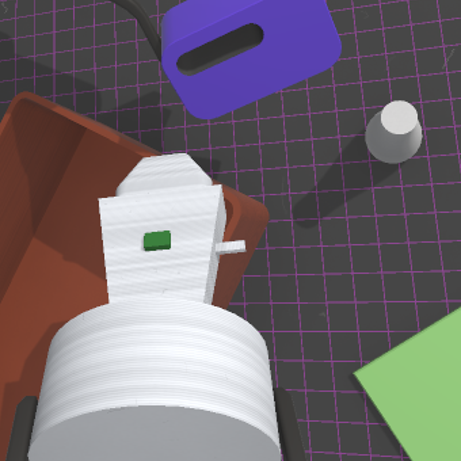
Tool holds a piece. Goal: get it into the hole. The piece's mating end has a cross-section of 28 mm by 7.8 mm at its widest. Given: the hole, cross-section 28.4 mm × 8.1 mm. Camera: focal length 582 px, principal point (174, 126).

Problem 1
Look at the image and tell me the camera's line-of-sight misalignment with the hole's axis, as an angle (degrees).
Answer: 27°

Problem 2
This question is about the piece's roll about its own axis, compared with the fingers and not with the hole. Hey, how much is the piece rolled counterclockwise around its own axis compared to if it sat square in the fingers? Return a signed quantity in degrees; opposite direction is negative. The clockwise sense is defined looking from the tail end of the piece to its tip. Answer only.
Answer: 10

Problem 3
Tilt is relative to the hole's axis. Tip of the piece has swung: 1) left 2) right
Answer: 2

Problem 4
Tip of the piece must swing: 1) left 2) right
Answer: 1

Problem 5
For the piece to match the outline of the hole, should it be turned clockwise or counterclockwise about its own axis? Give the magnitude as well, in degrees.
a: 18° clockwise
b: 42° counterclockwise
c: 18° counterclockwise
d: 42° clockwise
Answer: c

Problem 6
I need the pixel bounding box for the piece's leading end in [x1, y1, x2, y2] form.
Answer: [140, 153, 189, 167]

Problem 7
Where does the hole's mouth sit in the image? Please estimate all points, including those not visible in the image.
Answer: (219, 50)

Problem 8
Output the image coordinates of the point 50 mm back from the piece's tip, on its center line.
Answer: (160, 298)

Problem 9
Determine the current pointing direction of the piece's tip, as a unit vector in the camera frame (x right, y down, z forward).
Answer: [0.01, -0.60, 0.80]

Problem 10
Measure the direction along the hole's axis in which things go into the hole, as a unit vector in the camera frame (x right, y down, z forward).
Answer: [-0.02, -0.55, 0.83]

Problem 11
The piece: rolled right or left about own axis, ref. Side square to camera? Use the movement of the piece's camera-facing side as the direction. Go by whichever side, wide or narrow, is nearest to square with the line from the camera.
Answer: Left

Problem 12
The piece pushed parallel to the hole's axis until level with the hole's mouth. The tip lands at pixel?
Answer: (164, 129)

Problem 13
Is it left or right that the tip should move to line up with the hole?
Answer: Right

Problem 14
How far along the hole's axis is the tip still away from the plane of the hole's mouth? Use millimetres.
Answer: 17.1 mm

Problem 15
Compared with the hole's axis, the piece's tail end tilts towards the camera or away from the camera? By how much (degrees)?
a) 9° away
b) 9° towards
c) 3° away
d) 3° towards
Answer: c

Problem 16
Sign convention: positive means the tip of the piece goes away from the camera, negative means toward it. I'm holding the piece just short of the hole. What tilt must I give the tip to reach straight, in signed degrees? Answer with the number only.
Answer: 3

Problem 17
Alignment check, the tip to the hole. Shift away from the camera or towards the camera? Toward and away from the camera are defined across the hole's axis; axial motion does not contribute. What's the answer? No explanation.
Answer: Towards

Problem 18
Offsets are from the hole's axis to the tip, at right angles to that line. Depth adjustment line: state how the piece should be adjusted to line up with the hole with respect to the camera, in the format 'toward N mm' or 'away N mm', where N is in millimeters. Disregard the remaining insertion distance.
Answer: toward 27.0 mm

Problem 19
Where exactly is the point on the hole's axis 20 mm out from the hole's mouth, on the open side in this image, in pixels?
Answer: (225, 82)

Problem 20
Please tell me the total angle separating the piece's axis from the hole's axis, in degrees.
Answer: 4°
